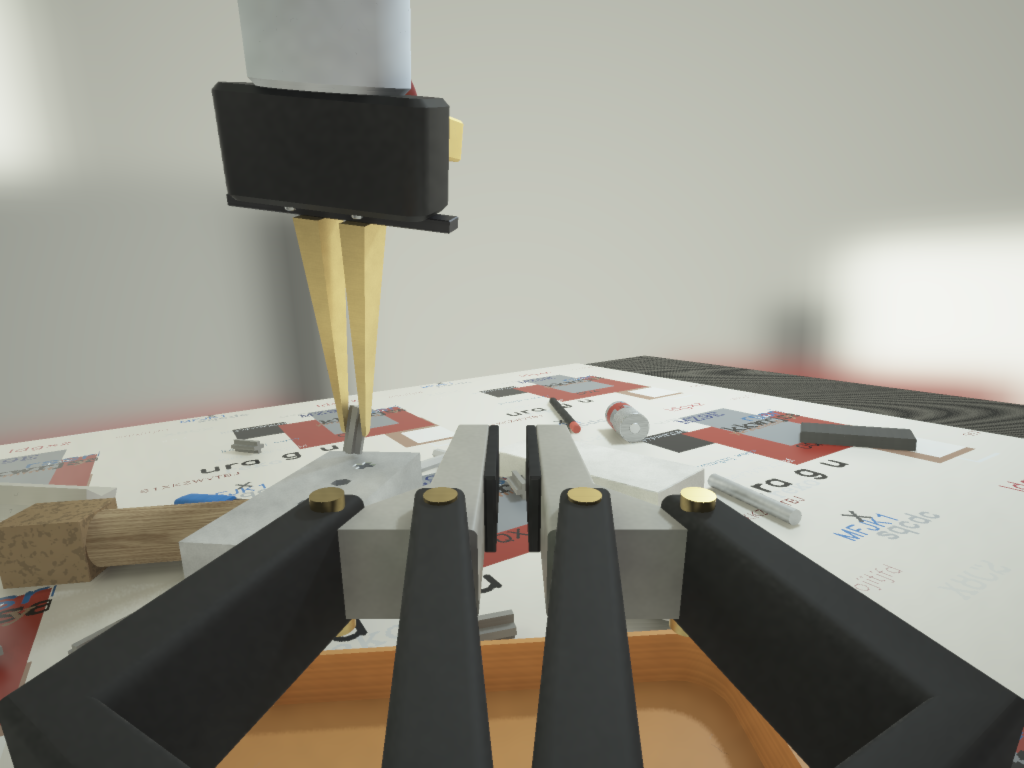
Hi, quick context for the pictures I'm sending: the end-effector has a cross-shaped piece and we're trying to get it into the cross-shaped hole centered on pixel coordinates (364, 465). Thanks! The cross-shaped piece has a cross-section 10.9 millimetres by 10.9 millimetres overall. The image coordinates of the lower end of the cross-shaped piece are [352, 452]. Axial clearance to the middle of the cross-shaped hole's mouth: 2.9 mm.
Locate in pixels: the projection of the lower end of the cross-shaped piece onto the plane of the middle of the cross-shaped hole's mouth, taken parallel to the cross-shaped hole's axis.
[352, 457]
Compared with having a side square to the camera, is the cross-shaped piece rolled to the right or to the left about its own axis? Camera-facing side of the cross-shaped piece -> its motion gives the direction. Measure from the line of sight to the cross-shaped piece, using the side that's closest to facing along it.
left
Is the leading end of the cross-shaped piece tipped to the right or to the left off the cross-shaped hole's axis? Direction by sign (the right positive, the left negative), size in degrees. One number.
-14
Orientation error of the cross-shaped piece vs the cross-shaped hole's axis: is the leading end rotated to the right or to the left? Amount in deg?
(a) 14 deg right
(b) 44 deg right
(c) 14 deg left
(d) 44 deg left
c
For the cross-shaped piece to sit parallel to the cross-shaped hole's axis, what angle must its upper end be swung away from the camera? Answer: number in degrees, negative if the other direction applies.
-5
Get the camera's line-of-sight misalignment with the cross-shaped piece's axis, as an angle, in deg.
79 deg
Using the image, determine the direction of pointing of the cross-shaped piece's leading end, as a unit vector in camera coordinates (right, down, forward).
[-0.16, 0.99, 0.05]
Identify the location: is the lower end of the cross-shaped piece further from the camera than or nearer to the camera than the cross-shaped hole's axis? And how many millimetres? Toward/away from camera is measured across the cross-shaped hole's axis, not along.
further, 19 mm
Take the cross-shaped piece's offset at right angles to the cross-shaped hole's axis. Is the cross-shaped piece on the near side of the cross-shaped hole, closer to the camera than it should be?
No
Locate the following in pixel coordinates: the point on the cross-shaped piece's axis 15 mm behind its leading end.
[356, 427]
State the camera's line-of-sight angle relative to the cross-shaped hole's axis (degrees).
73 deg
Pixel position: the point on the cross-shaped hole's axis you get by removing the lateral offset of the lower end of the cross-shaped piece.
[363, 460]
